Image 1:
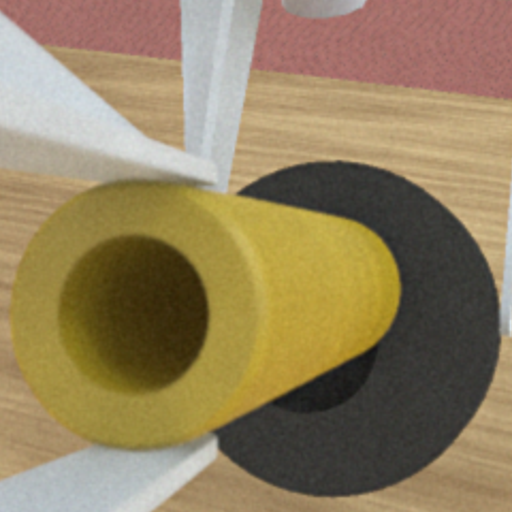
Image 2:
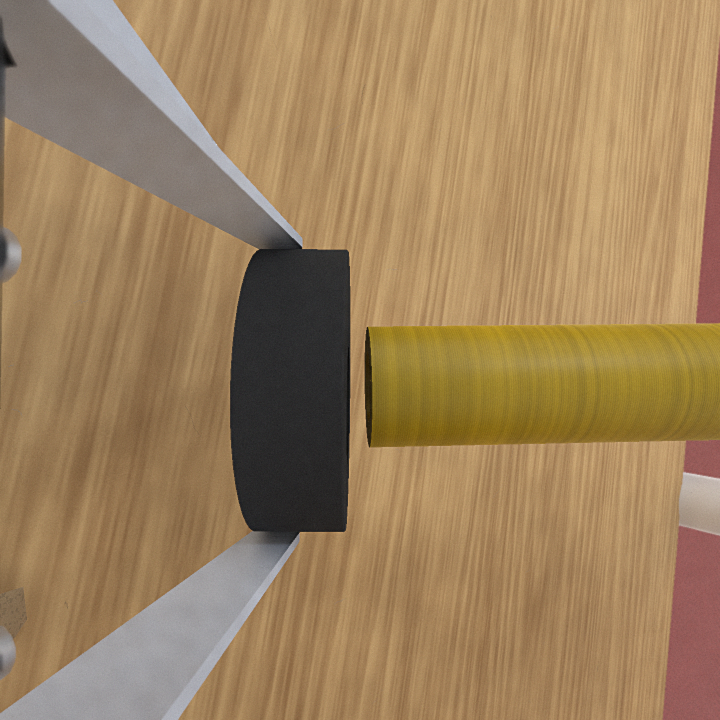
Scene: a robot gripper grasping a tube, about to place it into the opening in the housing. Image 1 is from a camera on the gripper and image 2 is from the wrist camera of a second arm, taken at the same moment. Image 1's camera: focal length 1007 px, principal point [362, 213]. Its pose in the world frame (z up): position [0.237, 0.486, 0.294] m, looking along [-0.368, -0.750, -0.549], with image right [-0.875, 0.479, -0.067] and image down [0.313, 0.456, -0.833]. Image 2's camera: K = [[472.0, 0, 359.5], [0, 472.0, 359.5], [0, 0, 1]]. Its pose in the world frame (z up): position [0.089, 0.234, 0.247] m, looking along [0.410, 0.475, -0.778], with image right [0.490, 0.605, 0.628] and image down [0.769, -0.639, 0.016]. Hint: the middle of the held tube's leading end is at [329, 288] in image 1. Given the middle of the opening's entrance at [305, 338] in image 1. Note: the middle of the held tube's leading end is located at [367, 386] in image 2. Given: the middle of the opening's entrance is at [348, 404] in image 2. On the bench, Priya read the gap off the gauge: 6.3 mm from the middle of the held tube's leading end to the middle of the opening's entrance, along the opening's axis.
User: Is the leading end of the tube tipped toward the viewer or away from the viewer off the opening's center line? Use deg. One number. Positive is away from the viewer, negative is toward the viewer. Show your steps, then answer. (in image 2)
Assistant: Leading end at [367, 386]
50 mm back along its center line: [529, 384]
If it were straight, that would be at [532, 387]
The difference has a component of 2.6 px away from the viewer
At about 1.2 px/mm, that's 2.6 / 1.2 = 2.2 mm
Its tail end leans asin(2.2 / 50) = 3° that way, so its leading end points toward the viewer
So: -3

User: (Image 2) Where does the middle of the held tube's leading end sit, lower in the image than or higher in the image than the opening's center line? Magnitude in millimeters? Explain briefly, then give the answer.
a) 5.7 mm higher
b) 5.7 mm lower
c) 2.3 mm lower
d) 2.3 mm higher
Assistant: Leading end at [367, 386], opening at [348, 404]
Gap along the axis ≈ 6.3 mm
Pushed straight in, it lands at [347, 386]
Its miss has a component of 17.9 px toward the top of the picture
Scale that way ≈ 3.16 px/mm
Offset = 17.9 / 3.16 = 5.7 mm
So: a

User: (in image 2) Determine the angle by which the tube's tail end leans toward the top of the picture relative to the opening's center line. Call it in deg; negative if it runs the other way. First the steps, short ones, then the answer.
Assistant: Leading end at [367, 386]
50 mm back along its center line: [529, 384]
If it were straight, that would be at [532, 387]
The difference has a component of 4.0 px toward the top of the picture
At about 3.27 px/mm, that's 4.0 / 3.27 = 1.2 mm
Its tail end leans asin(1.2 / 50) = 1° that way, so its leading end points toward the bottom of the picture
So: 1

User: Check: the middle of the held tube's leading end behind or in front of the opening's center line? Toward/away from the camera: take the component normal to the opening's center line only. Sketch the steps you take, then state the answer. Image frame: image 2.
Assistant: Image 2: leading end at [367, 386], opening at [348, 404]
Image 1: leading end at [329, 288], opening at [305, 338]
Let g be the gap along the axis, d the offset away from image 2's camera, and s the offset downward in image 2
s ≈ -5.7 mm
In image 2 it looks 6.0 mm out along the axis: 1.0 g + 0.02 d = 6.0
In image 1 it looks -11.9 mm across the axis (down is positive): 0.96 d - 0.27 s = -11.9
Solving: g = 6.3 mm, d = -14.0 mm
So: In front
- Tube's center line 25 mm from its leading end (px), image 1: [307, 291]
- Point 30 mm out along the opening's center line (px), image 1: [274, 342]
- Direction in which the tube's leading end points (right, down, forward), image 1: [0.17, 0.05, 0.98]
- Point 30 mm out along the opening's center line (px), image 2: [438, 405]
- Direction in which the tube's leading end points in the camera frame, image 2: [-1.00, 0.01, -0.05]
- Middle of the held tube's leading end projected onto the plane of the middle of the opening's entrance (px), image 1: [334, 288]

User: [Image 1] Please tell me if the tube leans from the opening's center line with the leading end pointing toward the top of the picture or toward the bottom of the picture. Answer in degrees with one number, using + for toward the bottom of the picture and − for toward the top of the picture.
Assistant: -3
